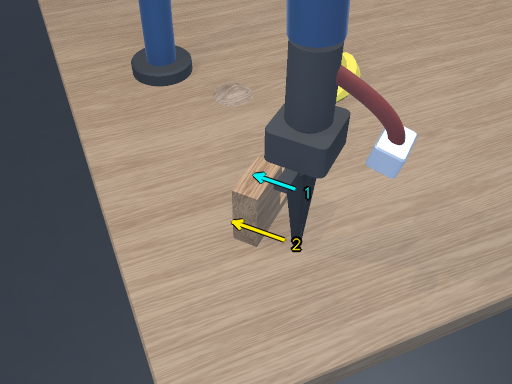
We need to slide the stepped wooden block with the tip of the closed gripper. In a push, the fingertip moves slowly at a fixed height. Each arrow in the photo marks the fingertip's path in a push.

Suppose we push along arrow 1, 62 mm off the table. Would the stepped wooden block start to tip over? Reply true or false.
true
